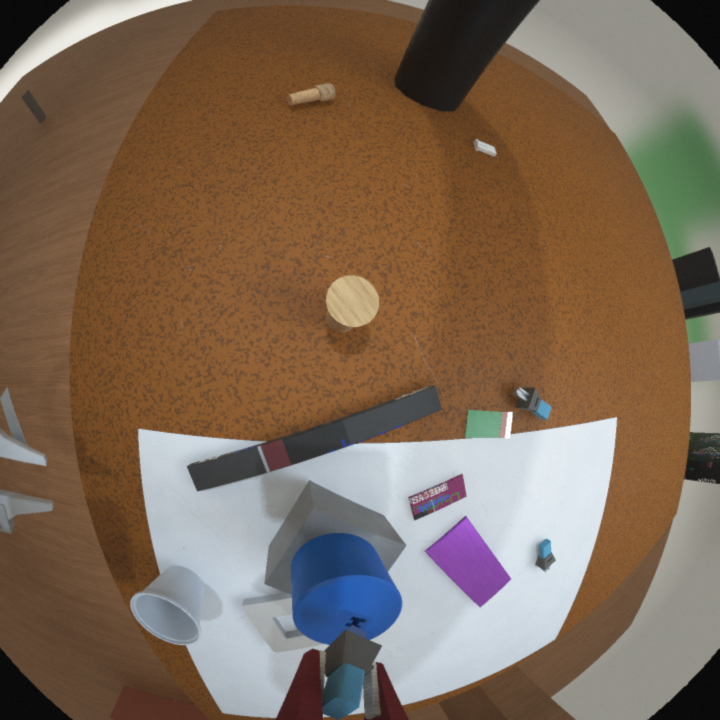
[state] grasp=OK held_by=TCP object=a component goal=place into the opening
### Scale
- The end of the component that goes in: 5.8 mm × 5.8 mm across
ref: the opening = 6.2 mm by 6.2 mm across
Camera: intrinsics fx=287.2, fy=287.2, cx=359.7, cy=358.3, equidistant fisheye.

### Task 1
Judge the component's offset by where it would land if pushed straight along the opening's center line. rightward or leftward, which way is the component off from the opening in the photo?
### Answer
leftward

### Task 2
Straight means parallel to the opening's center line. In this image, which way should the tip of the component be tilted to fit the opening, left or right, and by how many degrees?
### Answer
Left, 16 degrees

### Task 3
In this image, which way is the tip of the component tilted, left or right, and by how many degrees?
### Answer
Right, 16 degrees

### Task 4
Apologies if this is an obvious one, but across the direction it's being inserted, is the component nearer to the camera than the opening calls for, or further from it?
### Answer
nearer

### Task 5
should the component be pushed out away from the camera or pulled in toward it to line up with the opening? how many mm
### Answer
pushed out away from the camera, 4 mm

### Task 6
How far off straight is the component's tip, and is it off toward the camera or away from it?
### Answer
13°, away from the camera

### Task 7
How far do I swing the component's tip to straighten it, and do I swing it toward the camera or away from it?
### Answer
13°, toward the camera

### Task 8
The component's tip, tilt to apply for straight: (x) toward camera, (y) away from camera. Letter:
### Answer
x
